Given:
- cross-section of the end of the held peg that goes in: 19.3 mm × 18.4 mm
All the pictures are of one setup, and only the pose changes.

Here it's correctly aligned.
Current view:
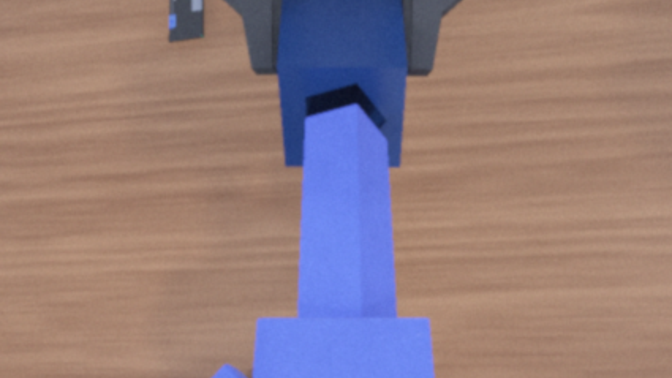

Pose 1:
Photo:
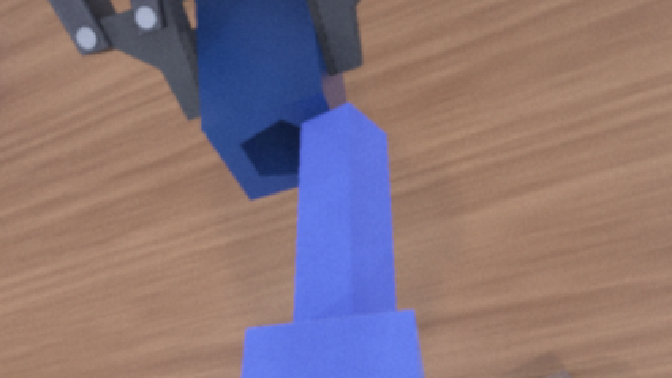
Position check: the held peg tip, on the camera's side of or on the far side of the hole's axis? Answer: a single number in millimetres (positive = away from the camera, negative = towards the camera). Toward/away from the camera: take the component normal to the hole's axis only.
-4

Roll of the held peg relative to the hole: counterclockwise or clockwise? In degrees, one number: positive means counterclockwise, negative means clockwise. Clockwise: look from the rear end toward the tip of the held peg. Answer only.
-7

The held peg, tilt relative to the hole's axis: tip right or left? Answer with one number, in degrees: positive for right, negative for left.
6

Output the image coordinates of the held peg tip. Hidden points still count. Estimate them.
[342, 137]

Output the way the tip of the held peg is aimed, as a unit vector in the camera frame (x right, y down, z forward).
[-0.02, -0.82, 0.58]

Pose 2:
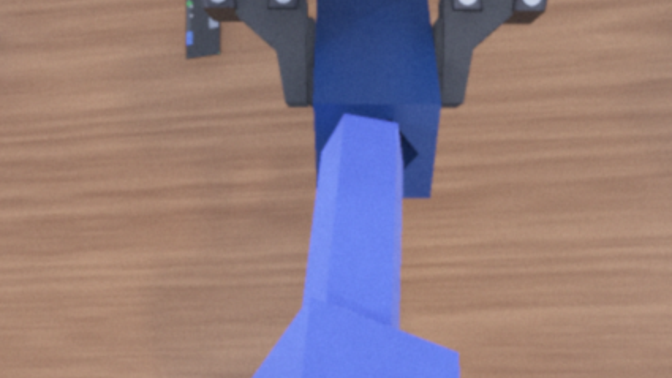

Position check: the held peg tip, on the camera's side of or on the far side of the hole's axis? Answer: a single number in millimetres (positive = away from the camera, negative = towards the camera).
-4

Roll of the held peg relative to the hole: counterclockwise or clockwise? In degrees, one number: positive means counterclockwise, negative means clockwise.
-27

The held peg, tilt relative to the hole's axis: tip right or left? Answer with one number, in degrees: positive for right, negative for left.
4

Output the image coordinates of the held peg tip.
[365, 145]

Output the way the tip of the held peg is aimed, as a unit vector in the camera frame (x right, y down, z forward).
[0.04, -0.80, 0.60]

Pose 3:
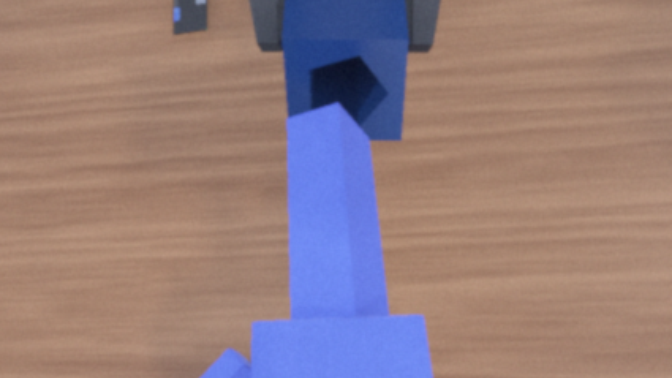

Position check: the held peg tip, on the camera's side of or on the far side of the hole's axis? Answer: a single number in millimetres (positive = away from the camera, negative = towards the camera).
1

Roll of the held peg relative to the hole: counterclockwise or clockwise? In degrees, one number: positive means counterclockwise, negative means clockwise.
0

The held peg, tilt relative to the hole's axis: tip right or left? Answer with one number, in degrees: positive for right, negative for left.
-3

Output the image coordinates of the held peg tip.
[324, 136]

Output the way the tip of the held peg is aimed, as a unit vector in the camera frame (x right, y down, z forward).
[-0.07, -0.82, 0.57]
